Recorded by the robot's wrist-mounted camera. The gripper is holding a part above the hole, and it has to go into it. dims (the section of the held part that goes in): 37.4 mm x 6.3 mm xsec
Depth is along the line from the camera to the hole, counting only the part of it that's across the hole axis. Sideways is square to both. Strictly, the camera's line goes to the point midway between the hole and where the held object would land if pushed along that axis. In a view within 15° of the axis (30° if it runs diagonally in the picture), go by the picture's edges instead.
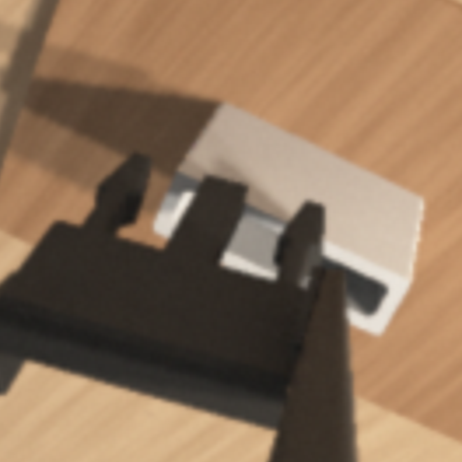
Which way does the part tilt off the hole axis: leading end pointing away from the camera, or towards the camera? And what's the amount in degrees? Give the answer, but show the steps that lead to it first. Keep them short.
Leading end at (224, 194)
50 mm back along its center line: (137, 367)
If it were straight, that would be at (137, 368)
The difference has a component of 0.8 px towards the camera
At about 6.05 px/mm, that's 0.8 / 6.05 = 0.1 mm
Its tail end leans asin(0.1 / 50) = 0° that way
Final answer: 0 degrees
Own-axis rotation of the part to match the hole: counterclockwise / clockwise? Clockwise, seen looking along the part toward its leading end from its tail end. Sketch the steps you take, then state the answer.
Across its leading end, its midline runs from (129, 168) to (322, 221)
Matched to the hole, that would run from (134, 151) to (315, 238)
So it's rolled about 11° counterclockwise
Final answer: Clockwise
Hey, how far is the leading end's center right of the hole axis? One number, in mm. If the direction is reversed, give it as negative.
-12.7
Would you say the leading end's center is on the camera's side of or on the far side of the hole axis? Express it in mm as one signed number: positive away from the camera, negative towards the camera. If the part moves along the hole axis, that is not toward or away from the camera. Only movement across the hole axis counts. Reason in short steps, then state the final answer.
Leading end at (224, 194), hole at (280, 255)
Gap along the axis ≈ 0.7 mm
Pushed straight in, it lands at (225, 192)
Its miss has a component of 34.7 px towards the camera
Scale that way ≈ 5.17 px/mm
Offset = 34.7 / 5.17 = 6.7 mm
Final answer: -6.7
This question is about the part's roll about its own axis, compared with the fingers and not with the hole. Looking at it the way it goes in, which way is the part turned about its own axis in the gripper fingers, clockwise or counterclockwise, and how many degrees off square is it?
18° clockwise
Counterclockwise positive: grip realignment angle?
+18°
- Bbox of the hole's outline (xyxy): [169, 188, 391, 319]
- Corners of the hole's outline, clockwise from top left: (185, 188), (391, 286), (372, 319), (169, 224)
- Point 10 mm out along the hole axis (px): (268, 285)
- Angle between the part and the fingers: 0 degrees
